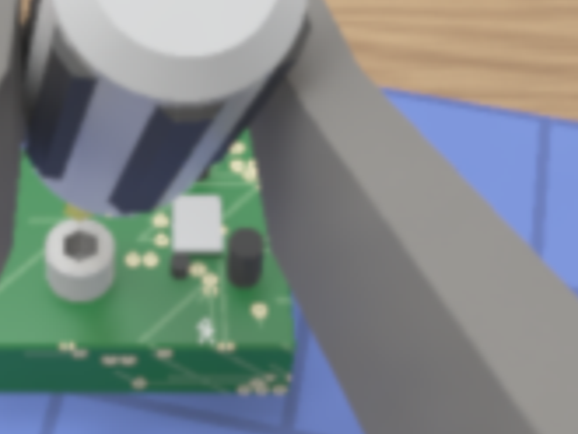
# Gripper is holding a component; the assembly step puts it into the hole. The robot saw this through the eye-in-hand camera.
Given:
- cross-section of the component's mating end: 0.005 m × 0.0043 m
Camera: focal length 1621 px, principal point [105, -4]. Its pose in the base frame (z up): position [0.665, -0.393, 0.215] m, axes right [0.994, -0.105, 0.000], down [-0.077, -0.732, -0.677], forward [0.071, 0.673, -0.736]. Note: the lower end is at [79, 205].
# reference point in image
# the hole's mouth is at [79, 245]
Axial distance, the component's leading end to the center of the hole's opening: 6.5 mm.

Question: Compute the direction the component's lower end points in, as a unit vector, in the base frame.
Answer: [-0.06, 0.40, -0.91]
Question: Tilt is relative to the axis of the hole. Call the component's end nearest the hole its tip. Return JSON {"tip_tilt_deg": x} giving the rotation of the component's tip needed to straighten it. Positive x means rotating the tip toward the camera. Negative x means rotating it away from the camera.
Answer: {"tip_tilt_deg": 23}
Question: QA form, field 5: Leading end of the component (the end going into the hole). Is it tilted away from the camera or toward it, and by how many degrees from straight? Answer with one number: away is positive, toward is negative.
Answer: 23°
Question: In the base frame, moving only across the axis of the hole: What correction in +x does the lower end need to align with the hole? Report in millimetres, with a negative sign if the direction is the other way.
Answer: -0.3
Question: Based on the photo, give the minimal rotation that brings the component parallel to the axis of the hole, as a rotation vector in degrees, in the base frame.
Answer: [-24, -4, 0]
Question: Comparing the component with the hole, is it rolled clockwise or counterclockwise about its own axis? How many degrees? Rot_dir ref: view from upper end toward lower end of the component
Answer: Can't tell exactly from this view: somewhere between 22 degrees clockwise and 6 degrees counterclockwise. A closer look or another angle would help.
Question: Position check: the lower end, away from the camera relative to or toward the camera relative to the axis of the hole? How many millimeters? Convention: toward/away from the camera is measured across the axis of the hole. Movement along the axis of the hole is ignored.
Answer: 2.3 mm away
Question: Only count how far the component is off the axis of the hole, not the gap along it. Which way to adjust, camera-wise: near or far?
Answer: Near.
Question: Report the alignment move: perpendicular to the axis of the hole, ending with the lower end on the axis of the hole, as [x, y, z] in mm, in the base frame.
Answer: [-0.3, -2.3, 0.0]
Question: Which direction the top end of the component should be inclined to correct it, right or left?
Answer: It should be inclined to the left.
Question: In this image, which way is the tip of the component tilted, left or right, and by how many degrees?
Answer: Left, 5 degrees
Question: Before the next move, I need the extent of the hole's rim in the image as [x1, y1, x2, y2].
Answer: [62, 229, 97, 261]
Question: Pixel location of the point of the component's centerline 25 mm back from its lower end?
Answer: [97, 164]
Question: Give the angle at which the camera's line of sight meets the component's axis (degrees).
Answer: 13
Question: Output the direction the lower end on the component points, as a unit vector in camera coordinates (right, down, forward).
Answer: [-0.11, 0.33, 0.94]
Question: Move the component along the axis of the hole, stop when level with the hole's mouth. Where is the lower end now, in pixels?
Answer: [80, 231]
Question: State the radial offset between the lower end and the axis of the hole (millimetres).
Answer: 2.3
